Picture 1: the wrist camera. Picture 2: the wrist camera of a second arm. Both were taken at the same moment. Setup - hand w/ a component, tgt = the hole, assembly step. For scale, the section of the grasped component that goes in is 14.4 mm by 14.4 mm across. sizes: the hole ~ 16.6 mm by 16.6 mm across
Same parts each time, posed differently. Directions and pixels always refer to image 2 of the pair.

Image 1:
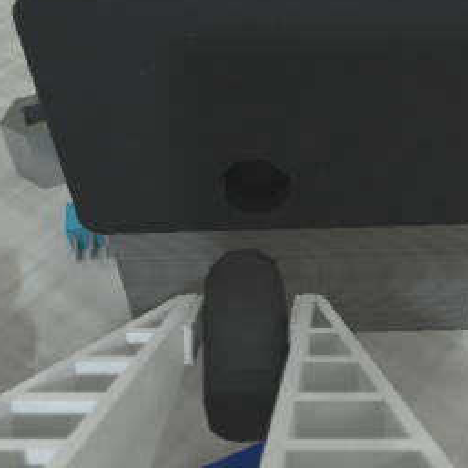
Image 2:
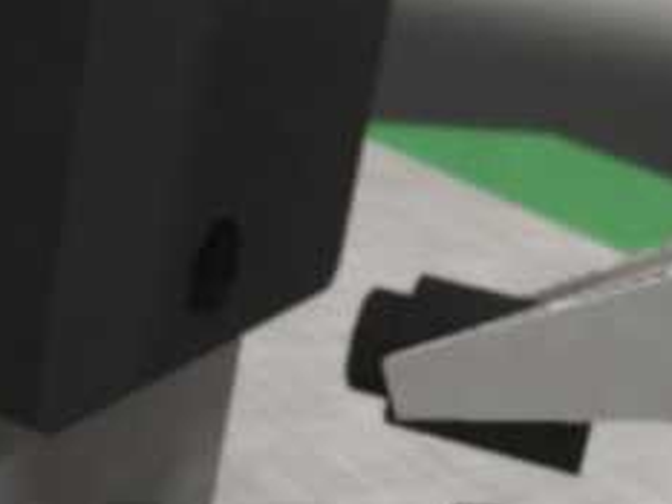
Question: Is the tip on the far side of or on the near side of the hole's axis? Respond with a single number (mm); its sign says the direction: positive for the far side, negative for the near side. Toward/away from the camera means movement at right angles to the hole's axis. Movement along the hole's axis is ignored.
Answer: +0.4
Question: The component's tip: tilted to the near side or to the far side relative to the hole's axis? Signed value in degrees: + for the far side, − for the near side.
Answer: -7
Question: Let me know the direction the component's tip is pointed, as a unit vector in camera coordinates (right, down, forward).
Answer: [-0.94, -0.24, 0.23]
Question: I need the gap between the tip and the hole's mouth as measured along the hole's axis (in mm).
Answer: 24.8 mm

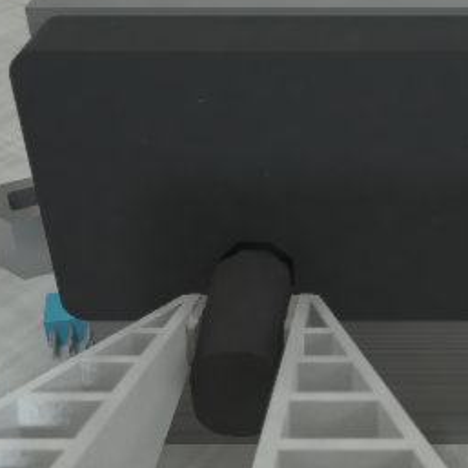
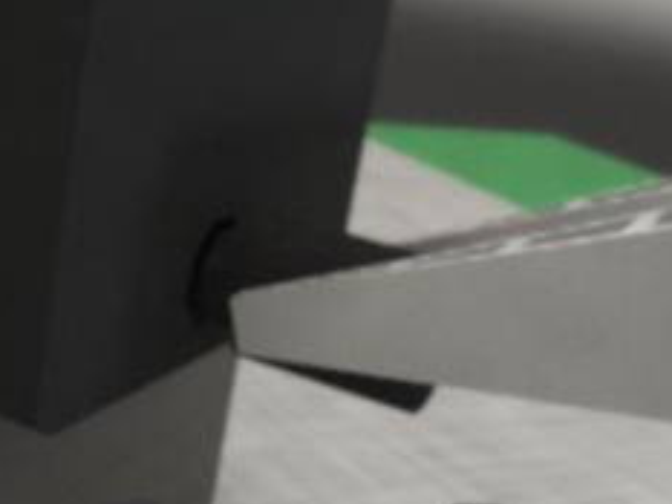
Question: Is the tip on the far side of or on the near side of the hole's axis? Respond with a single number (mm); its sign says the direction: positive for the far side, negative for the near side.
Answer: 0.0
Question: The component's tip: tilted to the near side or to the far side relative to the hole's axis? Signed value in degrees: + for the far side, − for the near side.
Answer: 0
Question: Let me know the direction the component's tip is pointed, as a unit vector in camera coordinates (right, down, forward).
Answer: [-0.90, -0.27, 0.36]
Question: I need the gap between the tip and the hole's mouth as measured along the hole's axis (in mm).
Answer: 1.1 mm
